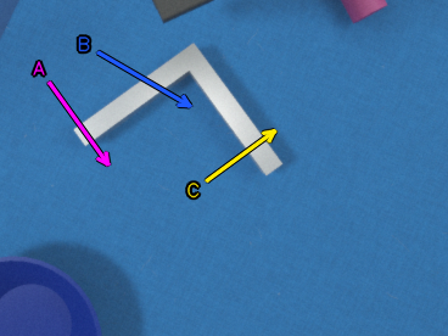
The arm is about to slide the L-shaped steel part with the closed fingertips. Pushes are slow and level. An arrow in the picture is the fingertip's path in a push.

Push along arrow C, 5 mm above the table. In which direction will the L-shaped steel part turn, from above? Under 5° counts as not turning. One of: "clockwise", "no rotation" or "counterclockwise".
counterclockwise
